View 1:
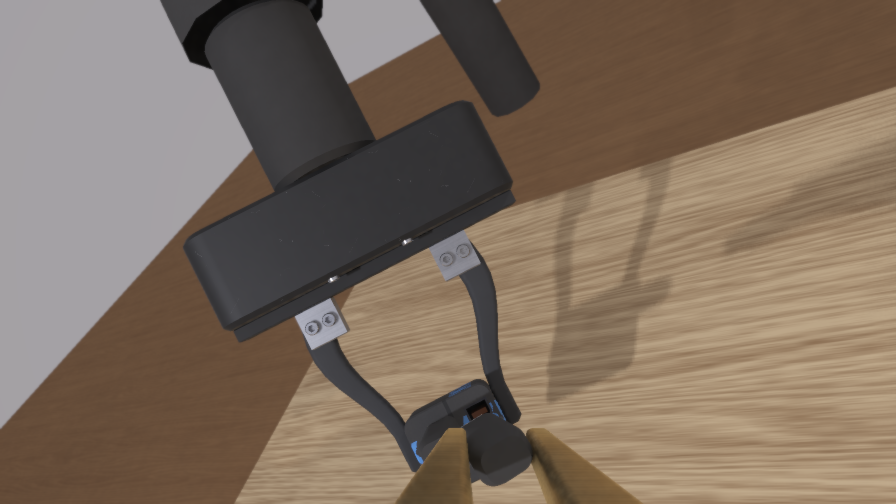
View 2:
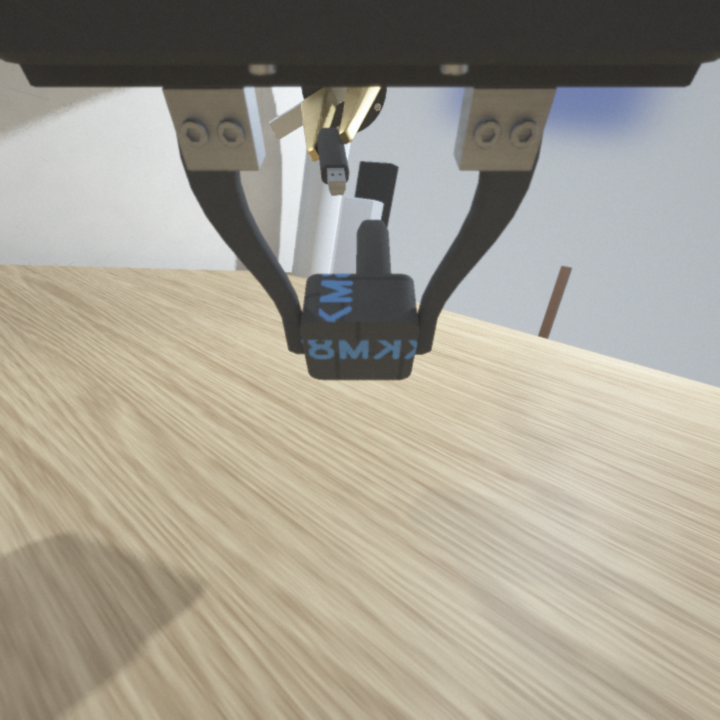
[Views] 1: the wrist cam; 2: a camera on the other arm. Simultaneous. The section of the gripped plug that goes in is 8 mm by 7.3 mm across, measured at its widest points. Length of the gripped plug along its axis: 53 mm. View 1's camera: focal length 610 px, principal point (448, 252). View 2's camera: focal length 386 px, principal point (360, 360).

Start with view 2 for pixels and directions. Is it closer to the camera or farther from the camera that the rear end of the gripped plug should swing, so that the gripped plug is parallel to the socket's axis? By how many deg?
1° closer
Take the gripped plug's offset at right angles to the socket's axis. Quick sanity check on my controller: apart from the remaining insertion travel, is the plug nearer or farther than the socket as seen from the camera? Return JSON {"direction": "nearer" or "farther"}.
{"direction": "nearer"}
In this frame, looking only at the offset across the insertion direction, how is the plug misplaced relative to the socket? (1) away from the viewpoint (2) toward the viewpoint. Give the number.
2
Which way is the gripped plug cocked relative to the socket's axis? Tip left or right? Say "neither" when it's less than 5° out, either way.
right
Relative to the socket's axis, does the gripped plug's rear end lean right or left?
left
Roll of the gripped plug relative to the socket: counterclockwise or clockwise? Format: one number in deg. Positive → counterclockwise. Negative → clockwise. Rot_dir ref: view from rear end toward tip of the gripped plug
3
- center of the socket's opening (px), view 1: (479, 413)
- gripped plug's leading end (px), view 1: (476, 432)
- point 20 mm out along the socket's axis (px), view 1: (480, 420)
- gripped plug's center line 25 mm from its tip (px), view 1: (487, 442)
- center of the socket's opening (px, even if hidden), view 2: (329, 294)
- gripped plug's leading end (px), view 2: (337, 188)
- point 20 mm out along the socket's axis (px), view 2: (332, 259)
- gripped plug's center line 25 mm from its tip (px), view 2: (333, 161)
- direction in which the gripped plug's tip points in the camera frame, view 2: [0.12, 0.80, -0.58]
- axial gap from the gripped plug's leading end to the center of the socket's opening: 65.7 mm
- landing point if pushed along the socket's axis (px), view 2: (330, 287)
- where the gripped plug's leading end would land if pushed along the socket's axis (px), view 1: (474, 405)
